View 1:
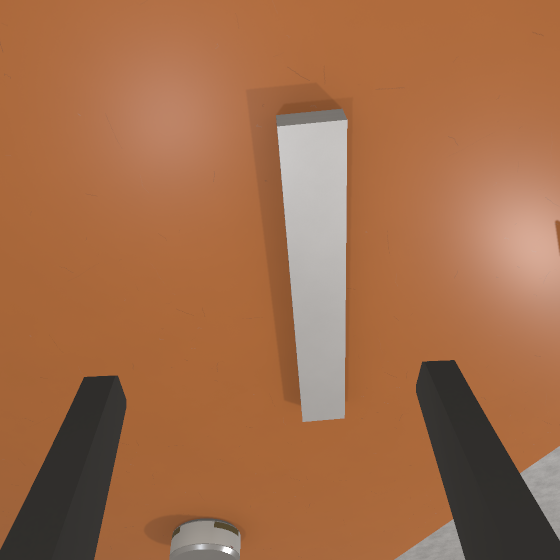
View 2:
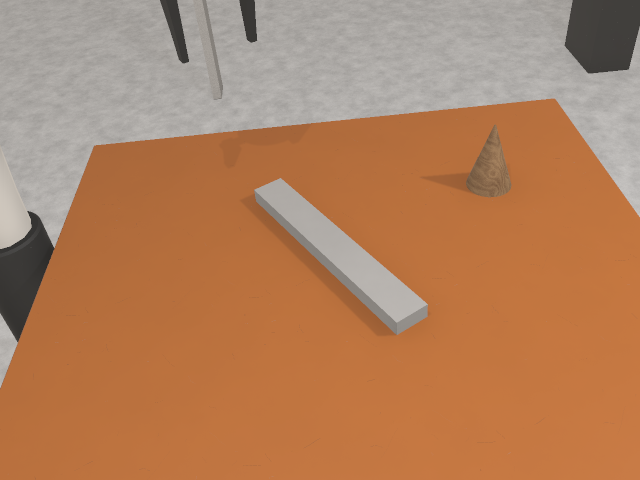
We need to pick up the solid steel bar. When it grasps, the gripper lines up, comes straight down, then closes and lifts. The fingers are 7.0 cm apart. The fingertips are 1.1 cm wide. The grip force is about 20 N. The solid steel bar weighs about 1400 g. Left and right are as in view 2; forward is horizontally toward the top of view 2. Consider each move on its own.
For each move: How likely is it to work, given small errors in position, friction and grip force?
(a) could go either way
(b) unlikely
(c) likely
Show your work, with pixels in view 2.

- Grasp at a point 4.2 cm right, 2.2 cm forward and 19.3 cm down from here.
Open fingertips: (257, 196) and (306, 176)
Their height above the table: 0.4 cm
Way in: a finger hits the solid steel bar at (254, 190).
Answer: b

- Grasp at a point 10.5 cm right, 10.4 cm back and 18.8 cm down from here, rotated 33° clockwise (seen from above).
Open fingertips: (301, 247) and (365, 245)
Their height above the table: 0.9 cm
Way in: clear.
The fingers overlap it by 0.9 cm from their tips.
They meet a corner or a slope.
That's too steep for friction to hold.
Answer: b

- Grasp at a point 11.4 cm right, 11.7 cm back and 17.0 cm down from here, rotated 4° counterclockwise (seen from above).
Open fingertips: (314, 255) and (367, 227)
Their height above the table: 2.7 cm
Way in: clear.
Between the pads: nothing. They close 0.9 cm short of it.
Answer: b

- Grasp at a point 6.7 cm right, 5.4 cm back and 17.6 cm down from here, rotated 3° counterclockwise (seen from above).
Open fingertips: (272, 224) and (323, 200)
Their height above the table: 2.1 cm
Way in: clear.
Between the pads: nothing. They close 0.3 cm short of it.
Answer: b
